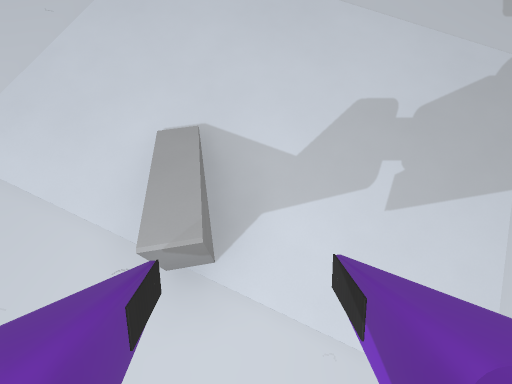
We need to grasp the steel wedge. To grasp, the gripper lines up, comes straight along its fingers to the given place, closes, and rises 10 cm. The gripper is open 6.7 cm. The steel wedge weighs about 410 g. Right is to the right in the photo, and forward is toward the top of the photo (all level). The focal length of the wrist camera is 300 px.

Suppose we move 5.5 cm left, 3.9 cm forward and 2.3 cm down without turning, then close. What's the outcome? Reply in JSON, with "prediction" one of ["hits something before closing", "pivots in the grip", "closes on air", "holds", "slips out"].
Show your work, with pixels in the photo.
Open fingertips: (73, 201) and (206, 198)
Their height above the table: 1.6 cm
Way in: a finger hits the steel wedge at (195, 239).
Answer: {"prediction": "hits something before closing"}
